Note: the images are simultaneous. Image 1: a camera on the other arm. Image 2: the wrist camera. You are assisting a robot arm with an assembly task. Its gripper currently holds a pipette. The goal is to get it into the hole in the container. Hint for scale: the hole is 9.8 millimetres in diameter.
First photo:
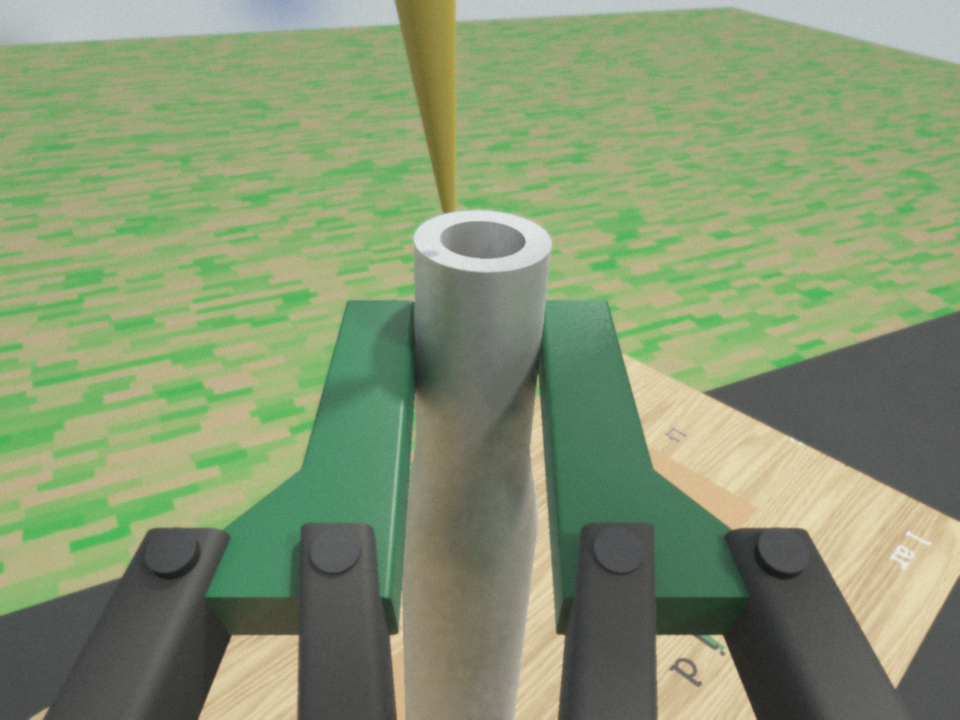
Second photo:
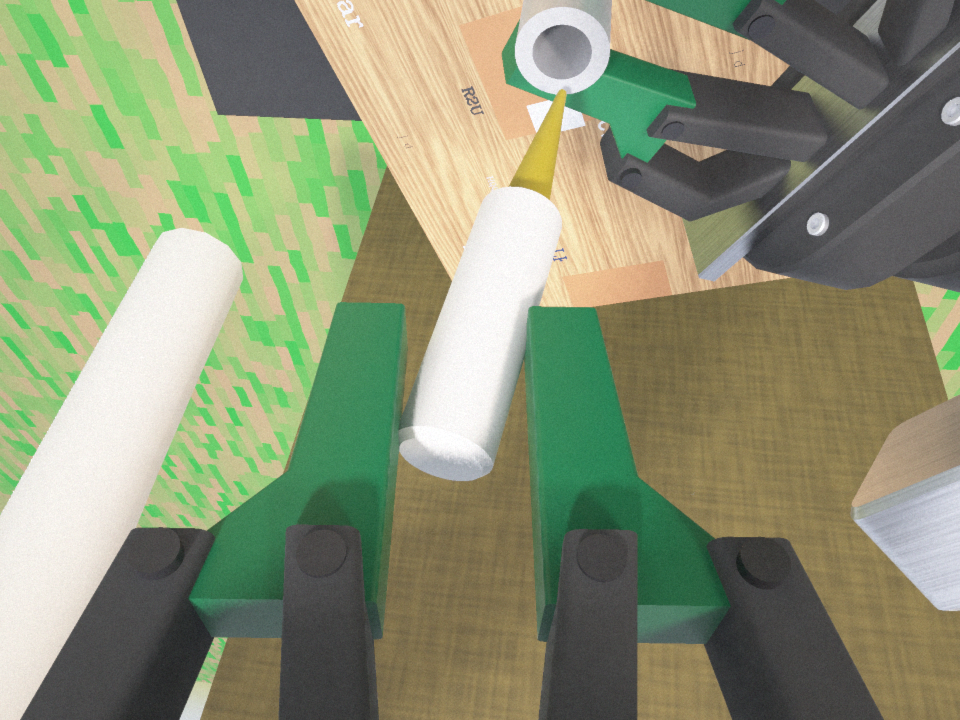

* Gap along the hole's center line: 4 mm
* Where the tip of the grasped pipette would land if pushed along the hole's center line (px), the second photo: (563, 78)
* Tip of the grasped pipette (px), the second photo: (562, 92)
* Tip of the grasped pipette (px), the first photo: (449, 211)
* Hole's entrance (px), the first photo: (482, 238)
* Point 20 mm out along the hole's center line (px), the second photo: (553, 125)
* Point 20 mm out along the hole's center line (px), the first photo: (491, 55)
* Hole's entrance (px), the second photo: (561, 52)
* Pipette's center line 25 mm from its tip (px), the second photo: (527, 197)
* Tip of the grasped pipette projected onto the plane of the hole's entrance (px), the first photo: (448, 247)

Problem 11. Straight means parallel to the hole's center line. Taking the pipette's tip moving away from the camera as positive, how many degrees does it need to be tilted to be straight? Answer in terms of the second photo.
5°

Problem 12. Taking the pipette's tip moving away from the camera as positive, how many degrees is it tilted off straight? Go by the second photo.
-5°

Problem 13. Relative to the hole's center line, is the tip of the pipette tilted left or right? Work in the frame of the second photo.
Right

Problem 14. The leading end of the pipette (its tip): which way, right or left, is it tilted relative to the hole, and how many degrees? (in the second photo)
Right, 8°
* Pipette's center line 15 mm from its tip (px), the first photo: (432, 64)

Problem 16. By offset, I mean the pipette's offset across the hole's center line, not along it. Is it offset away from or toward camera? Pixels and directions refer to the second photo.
Away
